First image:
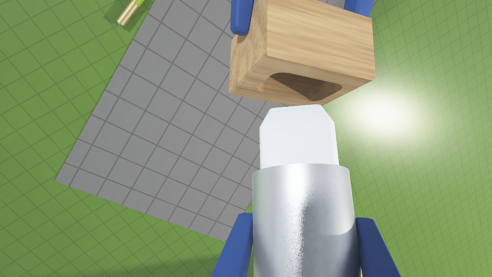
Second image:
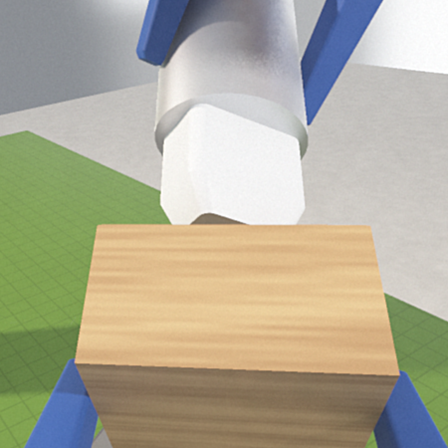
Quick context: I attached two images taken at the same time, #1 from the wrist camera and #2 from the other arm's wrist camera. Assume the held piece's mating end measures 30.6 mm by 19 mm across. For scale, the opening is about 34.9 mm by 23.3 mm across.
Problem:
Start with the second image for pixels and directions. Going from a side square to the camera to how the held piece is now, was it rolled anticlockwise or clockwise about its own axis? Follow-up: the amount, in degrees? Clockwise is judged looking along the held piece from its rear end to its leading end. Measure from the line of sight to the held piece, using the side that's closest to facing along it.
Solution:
Anticlockwise, 33°
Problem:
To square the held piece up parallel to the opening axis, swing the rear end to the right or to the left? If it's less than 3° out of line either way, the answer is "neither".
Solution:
neither
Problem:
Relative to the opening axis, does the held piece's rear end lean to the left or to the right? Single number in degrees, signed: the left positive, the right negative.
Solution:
0
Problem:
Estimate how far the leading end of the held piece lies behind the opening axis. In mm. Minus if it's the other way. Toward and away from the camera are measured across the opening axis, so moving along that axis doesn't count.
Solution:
0
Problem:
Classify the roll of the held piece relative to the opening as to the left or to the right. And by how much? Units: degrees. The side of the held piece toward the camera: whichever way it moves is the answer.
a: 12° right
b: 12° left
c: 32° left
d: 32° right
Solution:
d
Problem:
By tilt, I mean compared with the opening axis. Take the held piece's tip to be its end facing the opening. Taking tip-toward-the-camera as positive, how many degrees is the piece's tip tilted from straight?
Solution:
-6 degrees
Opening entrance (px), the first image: [299, 88]
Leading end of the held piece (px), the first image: [295, 112]
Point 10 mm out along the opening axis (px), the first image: [299, 109]
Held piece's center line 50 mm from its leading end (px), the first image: [303, 231]
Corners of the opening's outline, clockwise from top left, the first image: [253, 90], [276, 70], [347, 86], [316, 102]
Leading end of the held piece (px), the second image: [232, 237]
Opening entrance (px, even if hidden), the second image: [223, 282]
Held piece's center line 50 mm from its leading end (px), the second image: [229, 77]
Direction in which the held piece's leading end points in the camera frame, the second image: [-0.08, 0.82, -0.56]
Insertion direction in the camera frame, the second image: [-0.10, 0.76, -0.64]
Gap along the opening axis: 12 mm
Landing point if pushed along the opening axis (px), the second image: [233, 282]
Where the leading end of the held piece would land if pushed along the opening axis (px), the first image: [295, 87]
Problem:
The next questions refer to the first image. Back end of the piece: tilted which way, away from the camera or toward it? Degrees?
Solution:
Toward the camera, 5°
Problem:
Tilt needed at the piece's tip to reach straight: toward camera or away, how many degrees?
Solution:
Toward, 5°
